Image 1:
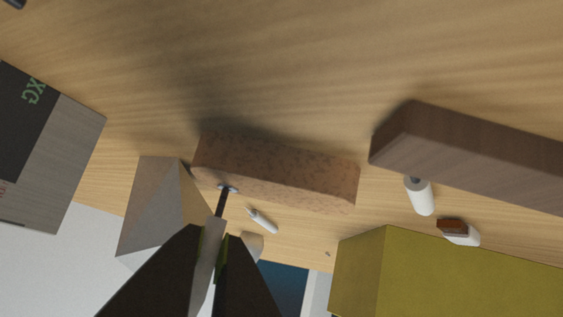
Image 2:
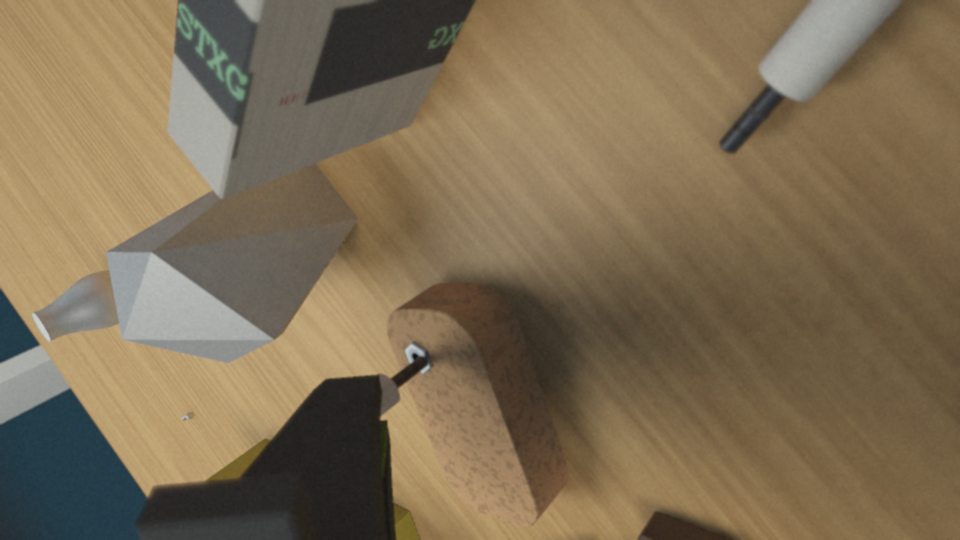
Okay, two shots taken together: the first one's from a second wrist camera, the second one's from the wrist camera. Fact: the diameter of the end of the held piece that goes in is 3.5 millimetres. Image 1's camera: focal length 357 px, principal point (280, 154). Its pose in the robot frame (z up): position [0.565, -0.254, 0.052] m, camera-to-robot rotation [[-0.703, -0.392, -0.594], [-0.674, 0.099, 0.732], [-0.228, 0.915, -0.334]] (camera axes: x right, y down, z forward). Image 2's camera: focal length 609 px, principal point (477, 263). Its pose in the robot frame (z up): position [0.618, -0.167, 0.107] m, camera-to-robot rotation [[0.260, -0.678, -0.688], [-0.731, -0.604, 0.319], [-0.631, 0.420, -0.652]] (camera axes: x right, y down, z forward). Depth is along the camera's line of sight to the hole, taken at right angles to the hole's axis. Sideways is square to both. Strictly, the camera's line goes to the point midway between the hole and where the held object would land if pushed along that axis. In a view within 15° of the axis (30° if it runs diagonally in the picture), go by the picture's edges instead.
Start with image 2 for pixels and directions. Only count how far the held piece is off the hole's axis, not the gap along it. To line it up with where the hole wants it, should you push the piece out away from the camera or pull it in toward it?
Push out

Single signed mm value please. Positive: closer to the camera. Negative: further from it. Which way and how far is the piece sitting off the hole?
3

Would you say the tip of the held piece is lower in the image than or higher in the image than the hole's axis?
lower

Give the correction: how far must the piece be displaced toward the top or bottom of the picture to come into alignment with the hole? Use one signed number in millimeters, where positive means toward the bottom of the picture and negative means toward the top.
-2 mm

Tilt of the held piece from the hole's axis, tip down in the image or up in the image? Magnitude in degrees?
0 degrees
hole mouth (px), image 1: (227, 189)
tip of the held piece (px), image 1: (226, 187)
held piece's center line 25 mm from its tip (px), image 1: (209, 243)
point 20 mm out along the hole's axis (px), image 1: (214, 232)
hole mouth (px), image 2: (417, 358)
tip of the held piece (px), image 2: (424, 360)
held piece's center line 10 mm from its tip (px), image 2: (398, 380)
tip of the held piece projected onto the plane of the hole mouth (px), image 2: (425, 360)
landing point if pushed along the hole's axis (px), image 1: (226, 187)
